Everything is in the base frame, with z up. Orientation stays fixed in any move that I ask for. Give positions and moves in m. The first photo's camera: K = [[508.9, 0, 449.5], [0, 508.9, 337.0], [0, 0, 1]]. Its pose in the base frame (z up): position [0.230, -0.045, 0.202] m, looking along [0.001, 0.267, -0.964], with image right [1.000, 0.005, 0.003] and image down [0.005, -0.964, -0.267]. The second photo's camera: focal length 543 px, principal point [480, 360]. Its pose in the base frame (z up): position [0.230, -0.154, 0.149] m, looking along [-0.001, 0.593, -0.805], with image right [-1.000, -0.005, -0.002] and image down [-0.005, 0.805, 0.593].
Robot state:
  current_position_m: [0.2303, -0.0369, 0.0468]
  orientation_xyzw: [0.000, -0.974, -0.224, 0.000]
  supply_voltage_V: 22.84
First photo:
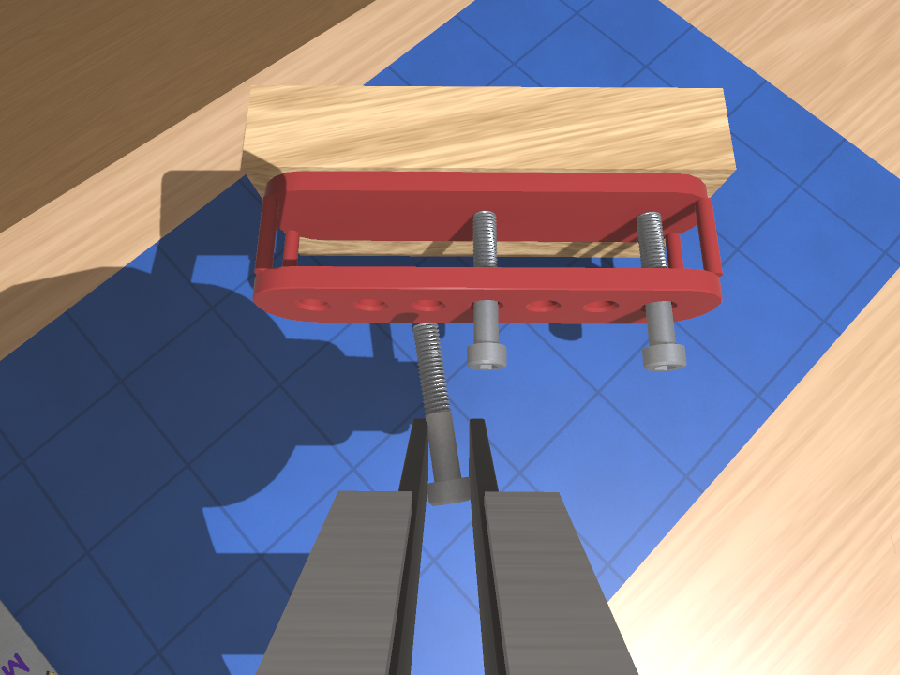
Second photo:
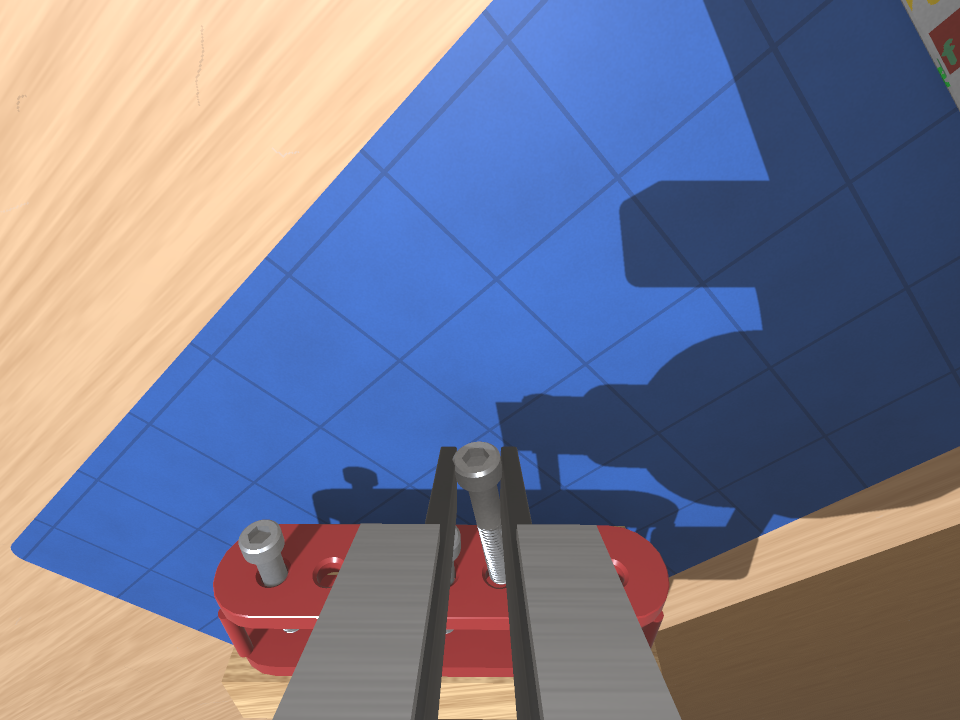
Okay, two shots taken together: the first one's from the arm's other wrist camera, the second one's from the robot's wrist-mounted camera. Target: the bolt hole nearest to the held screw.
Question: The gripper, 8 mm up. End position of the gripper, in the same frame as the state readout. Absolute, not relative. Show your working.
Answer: Now at [0.2303, -0.0369, 0.0468]
Move by [0.0000, 0.0000, 0.0080]
x: 0.2303 + 0.0000 = 0.2303
y: -0.0369 + 0.0000 = -0.0369
z: 0.0468 + 0.0080 = 0.0548
Answer: [0.2303, -0.0369, 0.0548]
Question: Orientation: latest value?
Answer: [0.000, -0.974, -0.224, 0.000]
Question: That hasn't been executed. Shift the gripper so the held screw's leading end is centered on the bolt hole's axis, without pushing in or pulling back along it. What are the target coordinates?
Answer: [0.2309, -0.0369, 0.0414]
